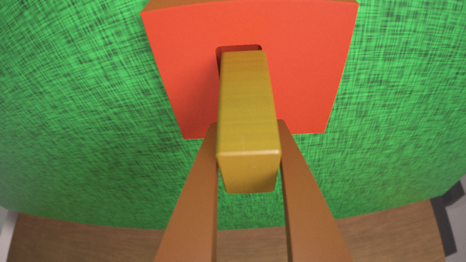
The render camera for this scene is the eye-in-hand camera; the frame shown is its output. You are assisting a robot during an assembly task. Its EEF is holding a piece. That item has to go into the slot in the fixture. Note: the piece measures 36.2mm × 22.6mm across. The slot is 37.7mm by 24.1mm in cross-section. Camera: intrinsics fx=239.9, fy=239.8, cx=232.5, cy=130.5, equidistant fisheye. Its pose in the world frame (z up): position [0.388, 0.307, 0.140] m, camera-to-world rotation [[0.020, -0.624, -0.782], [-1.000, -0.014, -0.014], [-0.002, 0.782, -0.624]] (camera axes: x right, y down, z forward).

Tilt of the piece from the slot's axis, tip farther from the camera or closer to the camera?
closer

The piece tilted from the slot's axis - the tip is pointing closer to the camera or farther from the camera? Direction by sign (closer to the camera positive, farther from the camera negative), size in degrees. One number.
2

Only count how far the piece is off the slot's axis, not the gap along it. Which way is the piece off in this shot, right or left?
It's off to the right.

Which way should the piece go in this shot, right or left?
It should go left.

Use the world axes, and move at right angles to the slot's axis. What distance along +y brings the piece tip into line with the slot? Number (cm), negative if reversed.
0.2

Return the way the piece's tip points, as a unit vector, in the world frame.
[0.03, 0.00, -1.00]

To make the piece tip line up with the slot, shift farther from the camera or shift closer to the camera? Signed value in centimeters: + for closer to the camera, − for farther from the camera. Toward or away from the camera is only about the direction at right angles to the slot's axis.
0.1

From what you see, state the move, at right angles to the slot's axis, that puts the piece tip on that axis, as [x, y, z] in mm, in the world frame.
[0.6, 2.4, 0.0]
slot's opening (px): (240, 74)
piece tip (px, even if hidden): (244, 77)
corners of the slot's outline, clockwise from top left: (214, 46), (262, 43), (261, 97), (222, 99)
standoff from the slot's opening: 0.2 cm
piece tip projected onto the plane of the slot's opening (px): (244, 74)
